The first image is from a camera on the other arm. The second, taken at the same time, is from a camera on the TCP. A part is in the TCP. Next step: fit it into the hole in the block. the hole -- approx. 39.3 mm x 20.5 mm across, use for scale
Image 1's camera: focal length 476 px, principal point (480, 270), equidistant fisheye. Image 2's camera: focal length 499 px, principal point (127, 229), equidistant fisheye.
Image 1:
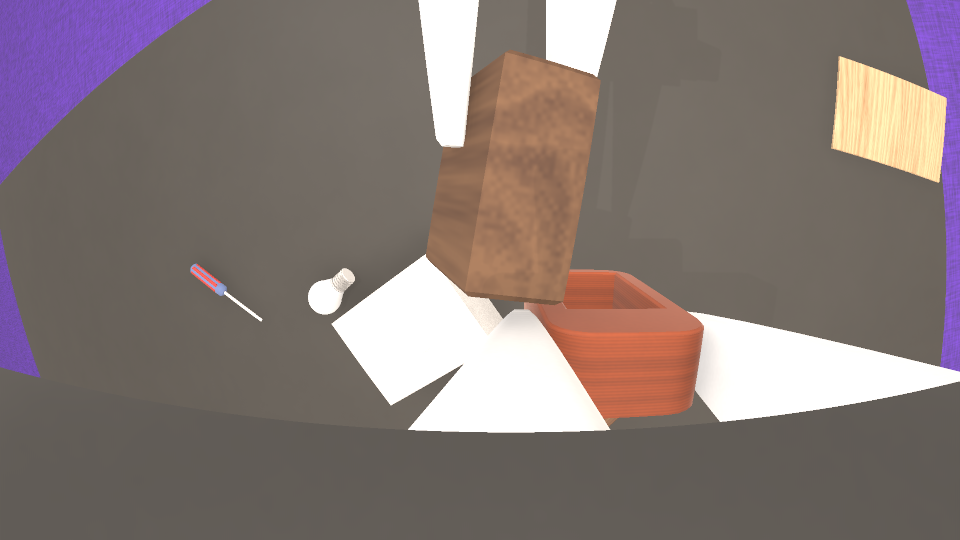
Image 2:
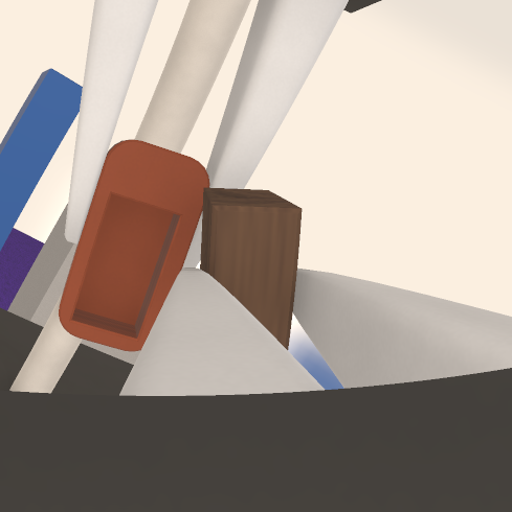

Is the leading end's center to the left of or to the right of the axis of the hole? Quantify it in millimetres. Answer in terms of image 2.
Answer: Right, 30 mm

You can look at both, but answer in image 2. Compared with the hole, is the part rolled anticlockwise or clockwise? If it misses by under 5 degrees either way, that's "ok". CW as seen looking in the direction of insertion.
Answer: Anticlockwise

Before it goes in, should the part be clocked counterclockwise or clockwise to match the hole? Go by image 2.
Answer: clockwise

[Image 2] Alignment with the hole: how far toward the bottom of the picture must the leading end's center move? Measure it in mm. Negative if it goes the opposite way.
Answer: 5

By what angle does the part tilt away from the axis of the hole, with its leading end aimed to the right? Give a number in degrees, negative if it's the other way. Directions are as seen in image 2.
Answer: 9.1

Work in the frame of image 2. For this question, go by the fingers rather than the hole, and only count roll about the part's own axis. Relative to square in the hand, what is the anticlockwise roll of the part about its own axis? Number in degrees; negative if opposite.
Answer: 0.0
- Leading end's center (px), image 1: (483, 280)
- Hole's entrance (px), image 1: (595, 287)
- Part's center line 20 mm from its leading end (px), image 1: (499, 184)
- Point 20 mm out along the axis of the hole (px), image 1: (599, 204)
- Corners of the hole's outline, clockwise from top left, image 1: (544, 271), (614, 272), (663, 307), (568, 308)
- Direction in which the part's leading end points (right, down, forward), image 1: [-0.17, 0.98, 0.14]
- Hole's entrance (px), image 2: (124, 269)
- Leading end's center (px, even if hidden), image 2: (232, 253)
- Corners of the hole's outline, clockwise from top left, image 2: (111, 194), (180, 216), (137, 339), (71, 320)
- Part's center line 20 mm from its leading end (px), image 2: (240, 270)
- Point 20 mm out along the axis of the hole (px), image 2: (128, 290)
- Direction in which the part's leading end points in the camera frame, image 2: [0.11, -0.17, 0.98]
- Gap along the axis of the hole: 4 mm
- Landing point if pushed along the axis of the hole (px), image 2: (228, 250)
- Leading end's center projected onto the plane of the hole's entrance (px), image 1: (483, 300)

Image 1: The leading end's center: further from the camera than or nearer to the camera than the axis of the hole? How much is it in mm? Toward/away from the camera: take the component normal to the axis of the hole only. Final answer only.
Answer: Nearer, 18 mm

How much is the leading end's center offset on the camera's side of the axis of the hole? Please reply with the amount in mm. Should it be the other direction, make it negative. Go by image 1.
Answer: 18
